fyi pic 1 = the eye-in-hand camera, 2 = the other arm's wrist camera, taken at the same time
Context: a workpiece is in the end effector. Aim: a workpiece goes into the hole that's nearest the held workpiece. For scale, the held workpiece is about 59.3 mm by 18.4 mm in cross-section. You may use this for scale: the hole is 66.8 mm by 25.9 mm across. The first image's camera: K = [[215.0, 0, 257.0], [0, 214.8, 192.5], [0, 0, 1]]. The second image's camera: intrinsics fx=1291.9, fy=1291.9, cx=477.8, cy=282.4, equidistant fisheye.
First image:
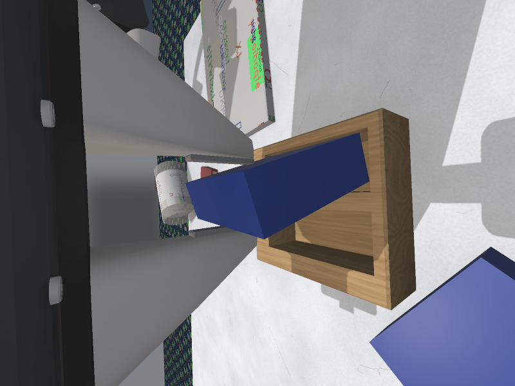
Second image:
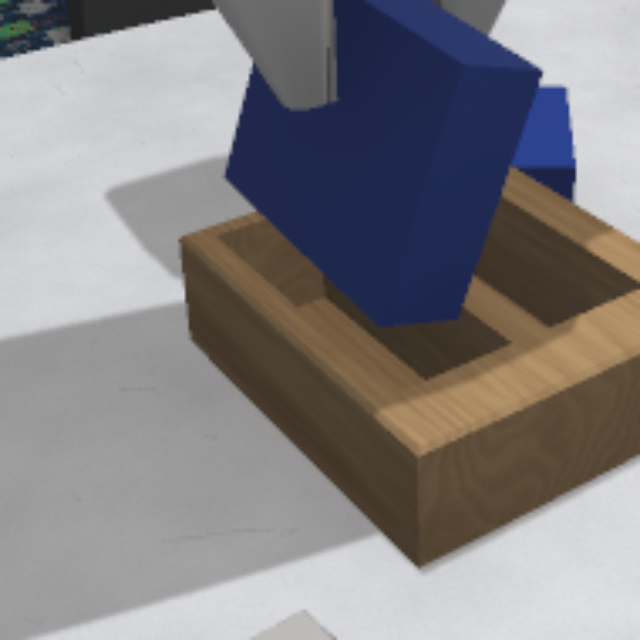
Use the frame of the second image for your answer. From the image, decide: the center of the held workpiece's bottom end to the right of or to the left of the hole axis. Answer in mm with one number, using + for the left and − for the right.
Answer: 3.6

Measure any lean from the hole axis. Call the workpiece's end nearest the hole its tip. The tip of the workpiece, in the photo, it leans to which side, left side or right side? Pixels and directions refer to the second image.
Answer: left

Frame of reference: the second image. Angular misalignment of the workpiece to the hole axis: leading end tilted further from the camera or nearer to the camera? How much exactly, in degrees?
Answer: 5° nearer

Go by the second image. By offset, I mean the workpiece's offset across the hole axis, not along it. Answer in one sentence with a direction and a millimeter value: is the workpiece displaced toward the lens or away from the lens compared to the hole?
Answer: It is displaced 5.4 mm away from the lens.

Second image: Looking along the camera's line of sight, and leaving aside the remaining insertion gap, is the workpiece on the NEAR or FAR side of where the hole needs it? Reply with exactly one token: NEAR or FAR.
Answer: FAR

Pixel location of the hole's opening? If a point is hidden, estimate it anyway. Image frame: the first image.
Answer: [305, 169]

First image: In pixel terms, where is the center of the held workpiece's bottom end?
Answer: [306, 166]

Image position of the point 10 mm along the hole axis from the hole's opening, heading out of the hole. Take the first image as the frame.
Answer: [291, 168]

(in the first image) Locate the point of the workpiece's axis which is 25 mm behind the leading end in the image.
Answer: [266, 182]

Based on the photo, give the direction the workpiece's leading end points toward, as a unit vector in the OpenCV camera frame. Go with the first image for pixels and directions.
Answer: [0.80, -0.33, 0.50]

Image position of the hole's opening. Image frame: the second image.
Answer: [353, 286]

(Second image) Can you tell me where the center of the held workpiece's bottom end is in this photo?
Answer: [333, 244]

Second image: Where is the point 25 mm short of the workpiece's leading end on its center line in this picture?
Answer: [367, 128]

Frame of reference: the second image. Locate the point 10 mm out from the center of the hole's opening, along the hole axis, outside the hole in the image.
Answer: [352, 241]

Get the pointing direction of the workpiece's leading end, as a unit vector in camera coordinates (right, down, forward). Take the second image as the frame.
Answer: [-0.30, 0.86, 0.40]

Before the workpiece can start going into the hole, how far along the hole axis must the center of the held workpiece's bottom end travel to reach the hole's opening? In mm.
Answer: 6.3 mm

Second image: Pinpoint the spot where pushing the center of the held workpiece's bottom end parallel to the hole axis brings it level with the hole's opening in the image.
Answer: [334, 272]

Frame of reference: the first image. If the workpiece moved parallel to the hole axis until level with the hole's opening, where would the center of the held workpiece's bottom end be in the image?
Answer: [315, 167]

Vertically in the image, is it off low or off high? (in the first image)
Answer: High

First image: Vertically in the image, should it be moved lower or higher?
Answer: Lower

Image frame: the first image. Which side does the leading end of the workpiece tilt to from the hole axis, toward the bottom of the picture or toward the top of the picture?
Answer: up
